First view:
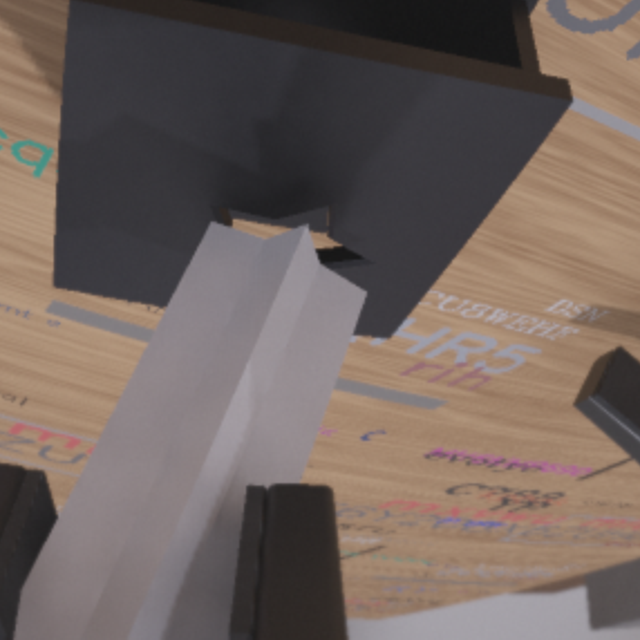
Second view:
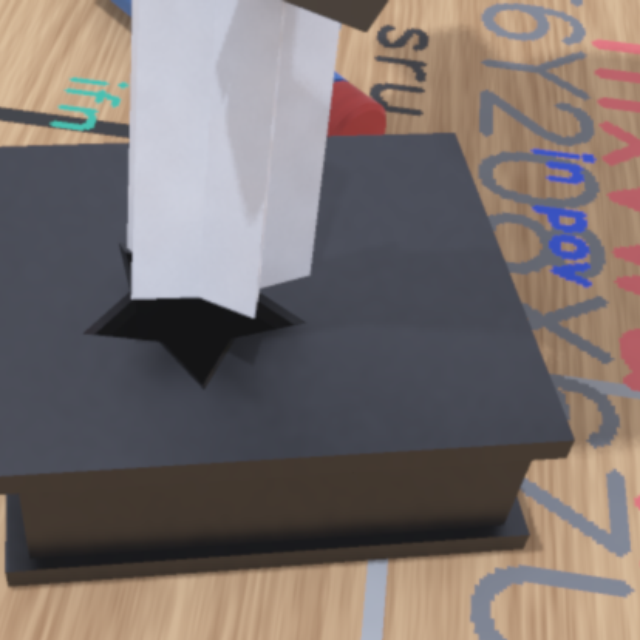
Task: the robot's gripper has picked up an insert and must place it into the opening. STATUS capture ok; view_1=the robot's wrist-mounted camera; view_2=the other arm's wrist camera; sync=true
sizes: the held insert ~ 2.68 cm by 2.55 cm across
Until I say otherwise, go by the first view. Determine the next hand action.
Swing the insert's rear end 17 deg right and 7 deg away from the camera, pivoting on its leading end. Turn it 17 deg clockwise, as seen from its rear end. Move the insert 2.5 mm away from the camera. Then guide it straight in.
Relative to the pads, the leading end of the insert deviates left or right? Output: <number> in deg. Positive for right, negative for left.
16
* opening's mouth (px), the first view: (280, 249)
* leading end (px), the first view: (282, 271)
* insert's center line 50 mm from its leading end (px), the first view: (160, 550)
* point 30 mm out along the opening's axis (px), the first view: (272, 419)
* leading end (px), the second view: (211, 273)
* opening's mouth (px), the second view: (192, 302)
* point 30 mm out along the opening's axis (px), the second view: (198, 128)
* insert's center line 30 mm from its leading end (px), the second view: (225, 55)
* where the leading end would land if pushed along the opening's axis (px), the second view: (209, 301)
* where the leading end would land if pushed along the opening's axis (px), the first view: (283, 242)
